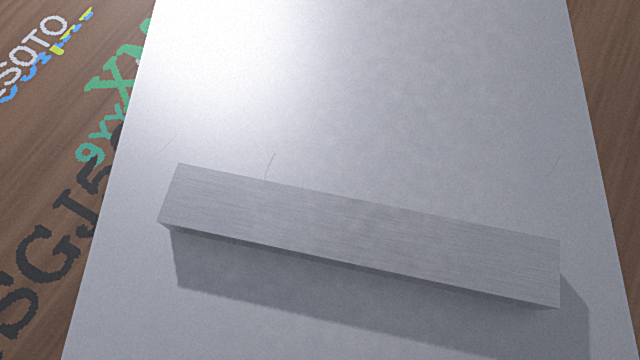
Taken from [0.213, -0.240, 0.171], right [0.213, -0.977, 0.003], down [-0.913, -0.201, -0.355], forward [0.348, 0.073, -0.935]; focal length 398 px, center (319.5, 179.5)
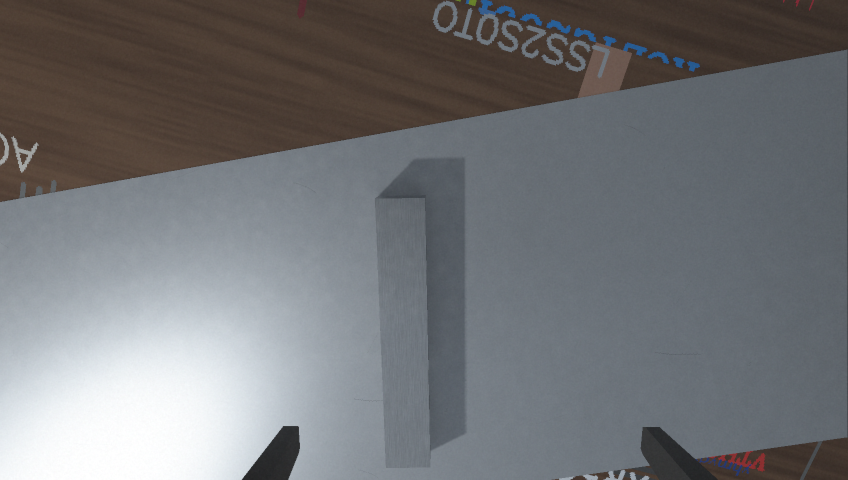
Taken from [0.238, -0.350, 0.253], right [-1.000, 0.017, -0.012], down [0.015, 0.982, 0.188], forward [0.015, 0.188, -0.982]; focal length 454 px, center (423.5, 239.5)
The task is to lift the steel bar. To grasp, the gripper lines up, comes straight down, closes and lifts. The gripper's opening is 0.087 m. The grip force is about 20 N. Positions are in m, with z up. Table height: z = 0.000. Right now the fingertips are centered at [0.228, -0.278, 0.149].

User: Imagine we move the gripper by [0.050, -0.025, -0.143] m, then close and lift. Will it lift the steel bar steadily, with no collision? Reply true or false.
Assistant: false

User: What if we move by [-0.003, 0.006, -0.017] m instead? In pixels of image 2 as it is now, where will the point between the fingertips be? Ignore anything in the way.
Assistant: [474, 421]

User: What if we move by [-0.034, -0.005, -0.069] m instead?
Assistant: [539, 319]
